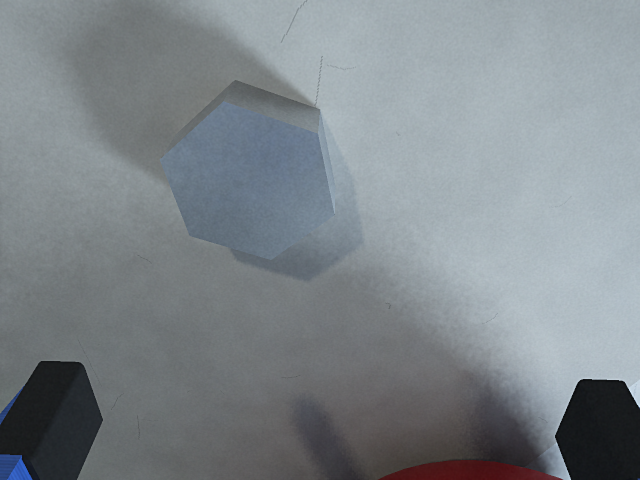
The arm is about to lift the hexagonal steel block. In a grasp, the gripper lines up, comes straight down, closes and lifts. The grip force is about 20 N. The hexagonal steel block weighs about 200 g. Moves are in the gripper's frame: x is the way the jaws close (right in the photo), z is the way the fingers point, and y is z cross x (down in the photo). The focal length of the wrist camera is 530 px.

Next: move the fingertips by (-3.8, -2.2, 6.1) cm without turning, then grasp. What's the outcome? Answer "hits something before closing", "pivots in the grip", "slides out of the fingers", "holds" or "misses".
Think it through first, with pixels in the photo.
Open fingertips: (23, 156) and (364, 165)
Their height above the table: 1.1 cm
Way in: clear.
The fingers overlap it by 0.6 cm from their tips.
Width at the pads: 4.3 cm
Once gripped, the pads press on it head-on.
Weight: about 200 g
Center of mass: (253, 173), 0.5 cm horizontally from the middle of where it's gripped
The pads can hold that.
Answer: holds
